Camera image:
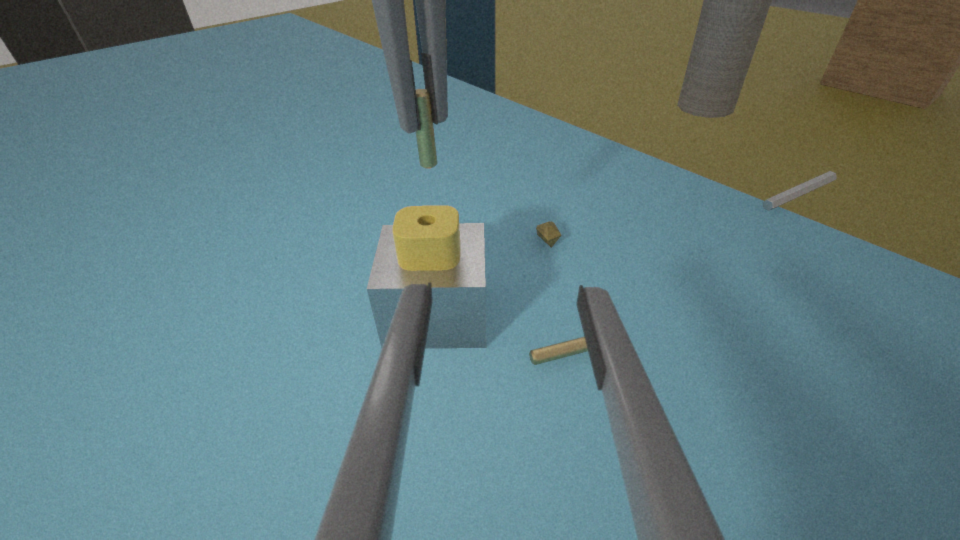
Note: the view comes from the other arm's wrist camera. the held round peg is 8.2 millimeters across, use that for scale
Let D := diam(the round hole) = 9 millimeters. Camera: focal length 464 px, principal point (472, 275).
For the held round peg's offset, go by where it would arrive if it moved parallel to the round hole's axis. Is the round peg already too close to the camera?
No

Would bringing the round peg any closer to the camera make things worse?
No

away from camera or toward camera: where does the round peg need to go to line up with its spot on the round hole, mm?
toward camera, 2 mm

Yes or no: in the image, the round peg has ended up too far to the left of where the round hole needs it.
No

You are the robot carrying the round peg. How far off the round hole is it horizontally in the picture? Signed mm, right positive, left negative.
+4 mm

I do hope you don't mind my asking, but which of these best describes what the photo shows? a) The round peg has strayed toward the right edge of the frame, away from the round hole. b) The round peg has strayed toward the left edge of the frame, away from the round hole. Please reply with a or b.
a
